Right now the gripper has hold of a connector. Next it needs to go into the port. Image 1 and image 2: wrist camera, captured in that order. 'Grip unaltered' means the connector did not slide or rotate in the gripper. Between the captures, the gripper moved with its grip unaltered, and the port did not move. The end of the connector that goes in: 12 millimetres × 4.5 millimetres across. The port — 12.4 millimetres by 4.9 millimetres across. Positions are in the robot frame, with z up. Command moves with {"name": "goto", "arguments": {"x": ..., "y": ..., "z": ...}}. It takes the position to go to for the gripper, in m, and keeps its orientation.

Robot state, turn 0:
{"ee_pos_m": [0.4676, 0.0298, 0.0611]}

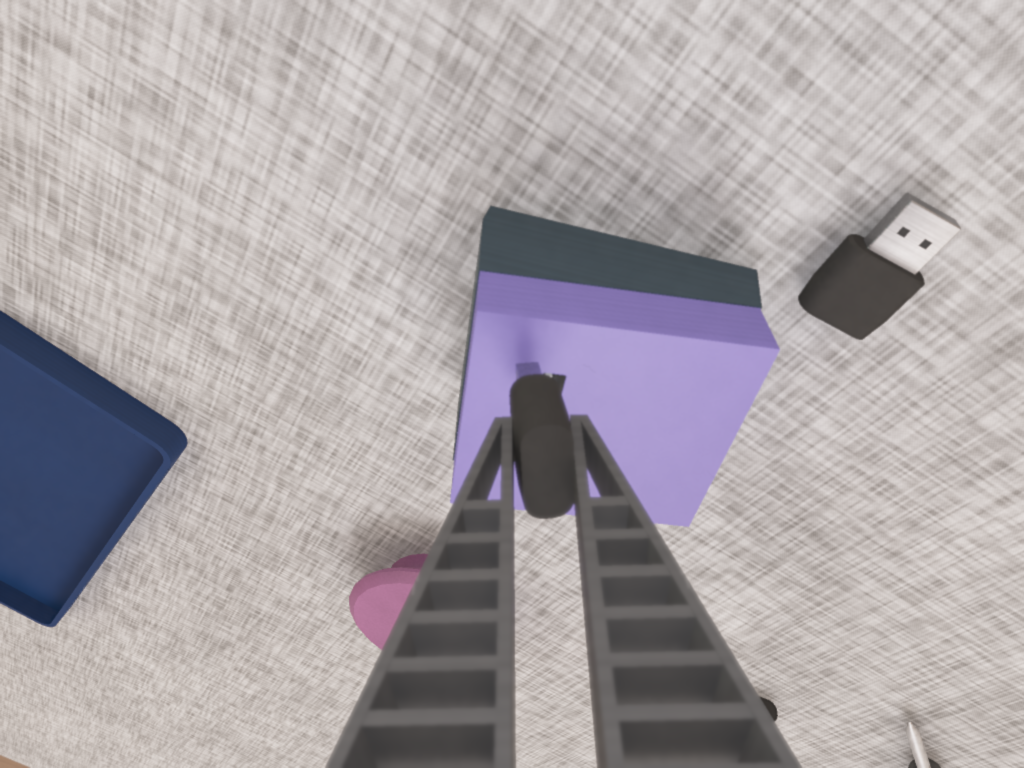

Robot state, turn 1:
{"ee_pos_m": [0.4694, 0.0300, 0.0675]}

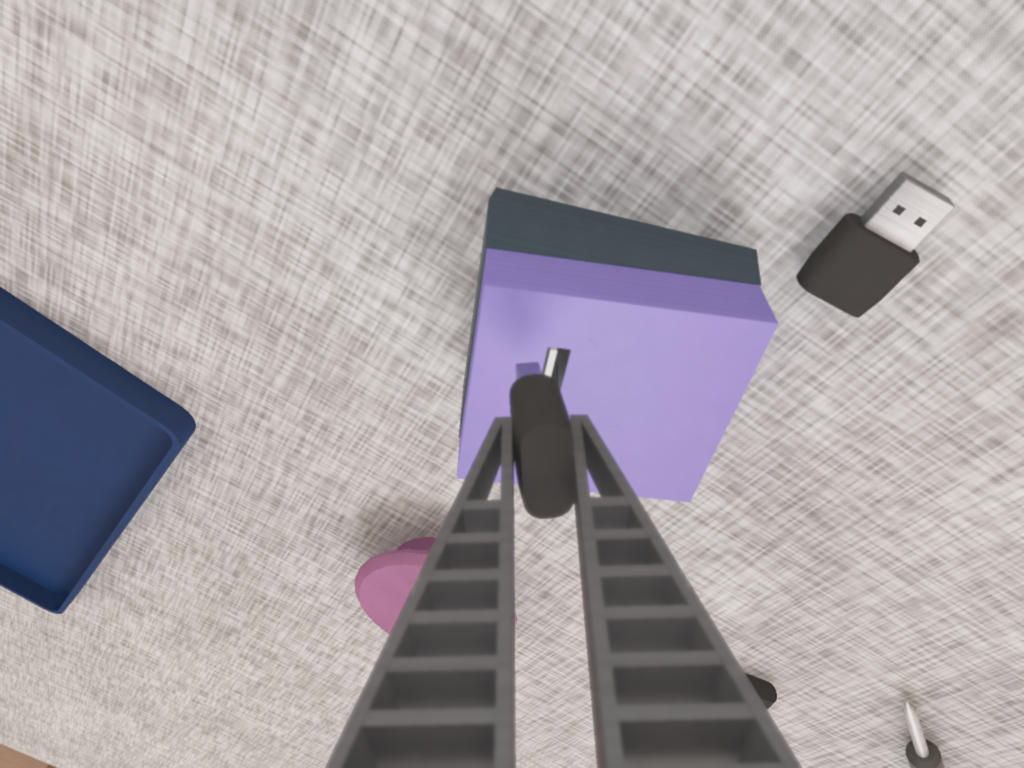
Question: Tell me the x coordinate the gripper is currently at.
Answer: 0.4694
